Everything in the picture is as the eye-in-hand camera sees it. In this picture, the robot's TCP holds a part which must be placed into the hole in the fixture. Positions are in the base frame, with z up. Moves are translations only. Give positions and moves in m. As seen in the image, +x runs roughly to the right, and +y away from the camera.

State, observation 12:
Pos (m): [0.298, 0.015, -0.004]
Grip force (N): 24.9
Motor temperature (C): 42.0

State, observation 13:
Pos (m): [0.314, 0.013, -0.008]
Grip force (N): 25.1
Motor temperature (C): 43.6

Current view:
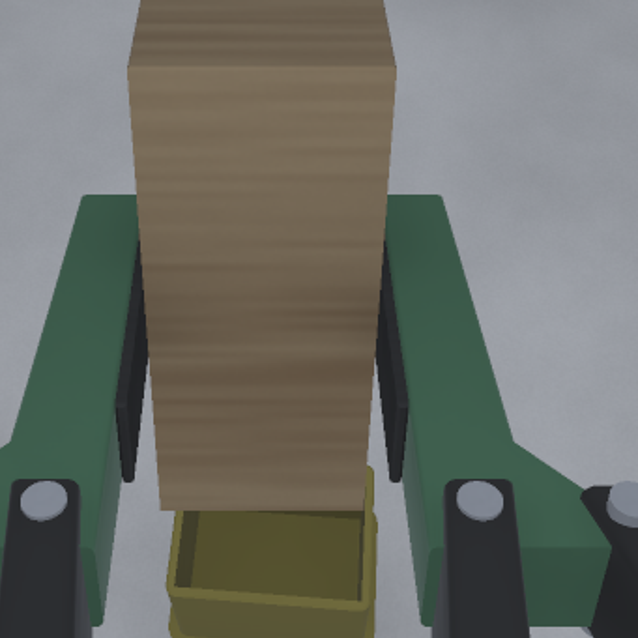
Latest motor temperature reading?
43.6 C

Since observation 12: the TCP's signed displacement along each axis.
[0.016, -0.002, -0.004]

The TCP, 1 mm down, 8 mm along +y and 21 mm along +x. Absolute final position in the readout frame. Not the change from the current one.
[0.335, 0.021, -0.009]
